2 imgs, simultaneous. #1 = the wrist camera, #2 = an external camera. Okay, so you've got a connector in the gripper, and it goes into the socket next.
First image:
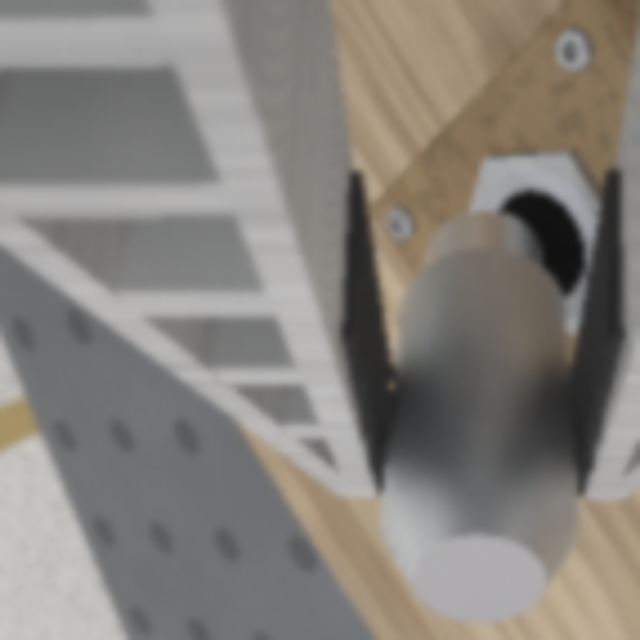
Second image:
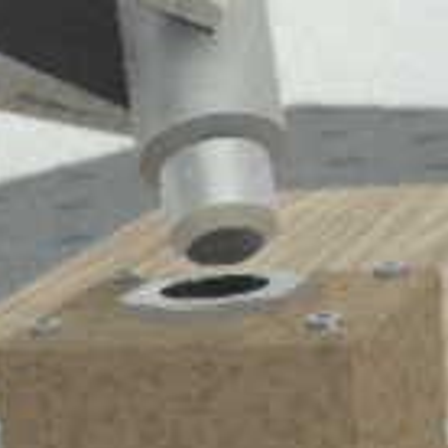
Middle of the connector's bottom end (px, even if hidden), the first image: [483, 251]
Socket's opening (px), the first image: [538, 247]
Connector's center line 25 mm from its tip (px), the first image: [481, 378]
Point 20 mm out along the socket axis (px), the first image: [439, 296]
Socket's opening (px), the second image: [214, 287]
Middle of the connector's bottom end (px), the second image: [225, 247]
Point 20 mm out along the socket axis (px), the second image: [204, 135]
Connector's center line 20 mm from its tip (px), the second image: [207, 115]
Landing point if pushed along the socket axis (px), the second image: [228, 292]
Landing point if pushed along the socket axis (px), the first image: [511, 238]
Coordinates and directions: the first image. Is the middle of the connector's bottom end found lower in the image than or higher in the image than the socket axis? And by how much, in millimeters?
Higher, 2.6 mm
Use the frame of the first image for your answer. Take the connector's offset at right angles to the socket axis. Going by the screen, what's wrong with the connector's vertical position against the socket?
It's high
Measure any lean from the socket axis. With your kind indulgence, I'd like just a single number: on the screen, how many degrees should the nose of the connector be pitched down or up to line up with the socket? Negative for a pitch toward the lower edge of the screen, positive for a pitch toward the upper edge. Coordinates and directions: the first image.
-31°
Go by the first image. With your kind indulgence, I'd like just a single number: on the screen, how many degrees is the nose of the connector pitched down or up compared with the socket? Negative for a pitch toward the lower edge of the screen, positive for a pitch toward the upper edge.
+31°
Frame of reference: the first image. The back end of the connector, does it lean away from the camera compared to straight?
No
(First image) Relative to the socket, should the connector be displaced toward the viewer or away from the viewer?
Toward the viewer
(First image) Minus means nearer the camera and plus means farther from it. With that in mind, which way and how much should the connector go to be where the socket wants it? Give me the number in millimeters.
-3.5 mm
